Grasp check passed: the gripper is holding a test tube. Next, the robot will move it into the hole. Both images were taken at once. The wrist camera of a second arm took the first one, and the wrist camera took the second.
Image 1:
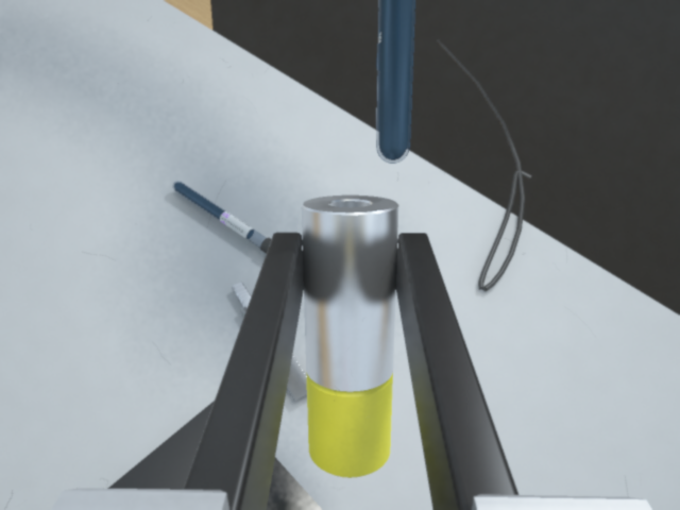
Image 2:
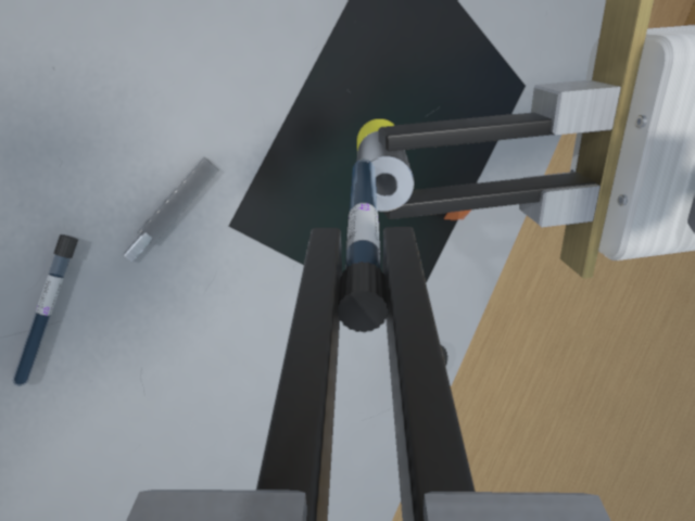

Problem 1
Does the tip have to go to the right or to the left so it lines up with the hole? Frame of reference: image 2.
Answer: right
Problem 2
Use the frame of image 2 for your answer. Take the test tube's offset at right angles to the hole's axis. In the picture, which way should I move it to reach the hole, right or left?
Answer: right
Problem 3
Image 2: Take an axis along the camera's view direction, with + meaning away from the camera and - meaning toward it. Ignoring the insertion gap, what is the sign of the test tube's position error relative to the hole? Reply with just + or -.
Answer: -
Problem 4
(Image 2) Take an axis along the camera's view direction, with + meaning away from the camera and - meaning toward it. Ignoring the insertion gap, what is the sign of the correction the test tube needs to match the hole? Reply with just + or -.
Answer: +
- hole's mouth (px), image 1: (350, 203)
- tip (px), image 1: (392, 163)
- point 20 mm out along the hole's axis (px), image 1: (350, 115)
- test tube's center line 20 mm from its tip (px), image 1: (394, 78)
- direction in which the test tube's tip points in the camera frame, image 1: [0.01, 0.96, 0.29]
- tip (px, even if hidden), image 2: (363, 166)
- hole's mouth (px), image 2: (385, 185)
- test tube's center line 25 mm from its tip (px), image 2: (363, 189)
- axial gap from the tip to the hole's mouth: 8.5 mm
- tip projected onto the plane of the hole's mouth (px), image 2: (363, 160)
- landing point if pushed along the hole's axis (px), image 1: (391, 197)
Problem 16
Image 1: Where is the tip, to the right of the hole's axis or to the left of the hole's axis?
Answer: right
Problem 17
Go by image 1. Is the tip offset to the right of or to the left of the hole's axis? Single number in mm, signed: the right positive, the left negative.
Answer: 10.3
